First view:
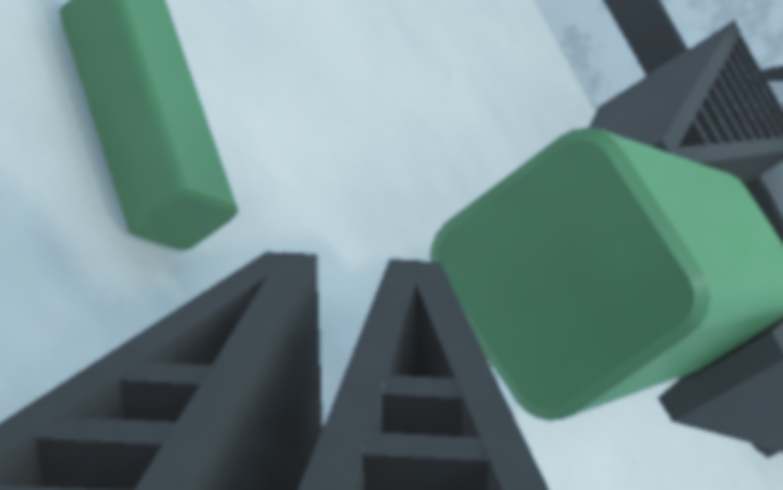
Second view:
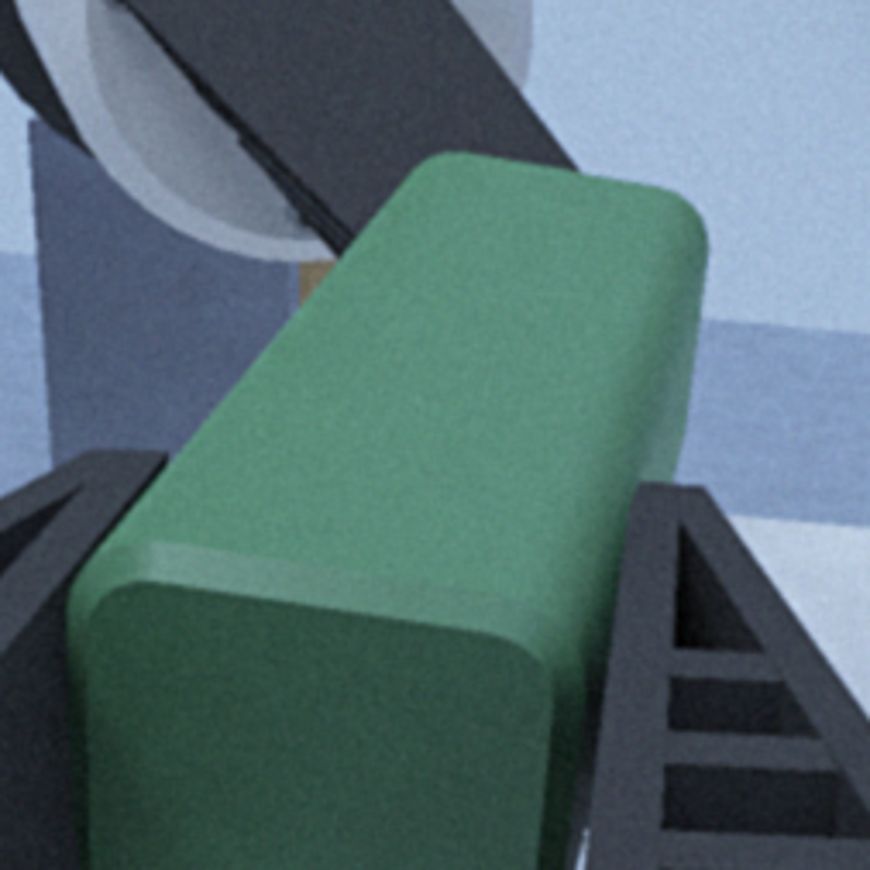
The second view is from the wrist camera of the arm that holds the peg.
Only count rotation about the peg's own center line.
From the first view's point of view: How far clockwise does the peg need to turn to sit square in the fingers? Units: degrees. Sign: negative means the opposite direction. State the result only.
4

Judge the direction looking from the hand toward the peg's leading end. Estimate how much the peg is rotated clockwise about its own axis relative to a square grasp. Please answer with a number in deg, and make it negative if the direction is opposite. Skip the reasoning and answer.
4

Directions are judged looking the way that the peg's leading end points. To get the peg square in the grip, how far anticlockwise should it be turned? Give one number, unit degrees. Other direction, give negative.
4
